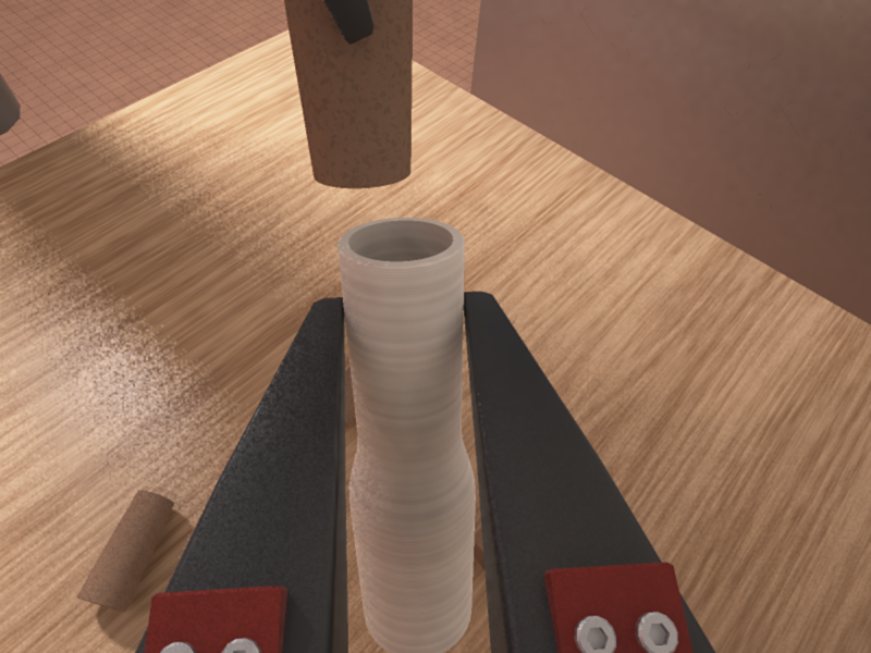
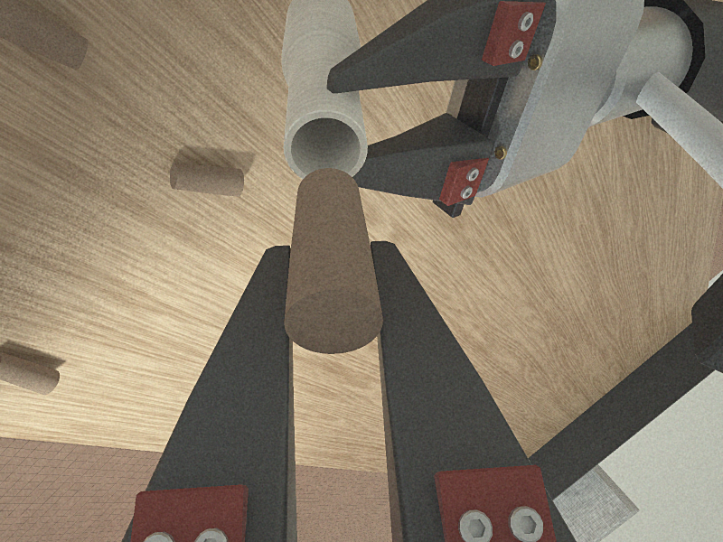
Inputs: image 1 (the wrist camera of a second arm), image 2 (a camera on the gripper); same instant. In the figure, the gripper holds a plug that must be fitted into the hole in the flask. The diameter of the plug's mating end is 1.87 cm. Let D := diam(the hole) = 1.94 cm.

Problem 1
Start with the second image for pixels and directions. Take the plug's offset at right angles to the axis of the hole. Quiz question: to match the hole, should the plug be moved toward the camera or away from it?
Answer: Toward it

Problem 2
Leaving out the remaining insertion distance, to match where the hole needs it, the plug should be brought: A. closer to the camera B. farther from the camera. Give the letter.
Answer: A
